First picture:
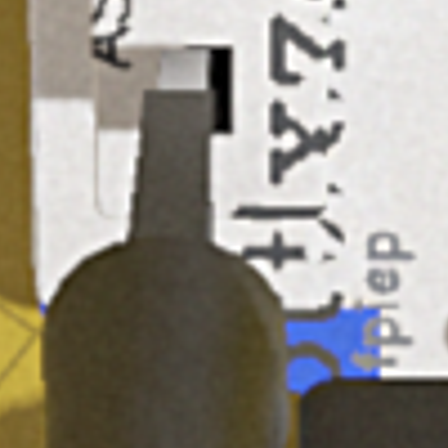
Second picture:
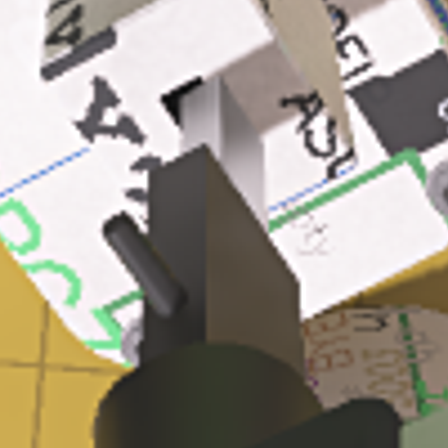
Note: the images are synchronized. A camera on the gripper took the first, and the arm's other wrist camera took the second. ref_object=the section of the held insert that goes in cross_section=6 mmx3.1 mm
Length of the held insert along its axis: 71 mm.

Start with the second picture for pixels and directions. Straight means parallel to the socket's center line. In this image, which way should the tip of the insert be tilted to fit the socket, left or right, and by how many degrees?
Left, 2 degrees
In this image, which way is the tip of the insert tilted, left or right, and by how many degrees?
Right, 2 degrees
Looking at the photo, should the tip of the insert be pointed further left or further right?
It should be pointed further left.
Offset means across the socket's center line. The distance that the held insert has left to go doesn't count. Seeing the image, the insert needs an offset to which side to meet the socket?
The left
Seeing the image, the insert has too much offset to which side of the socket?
The right
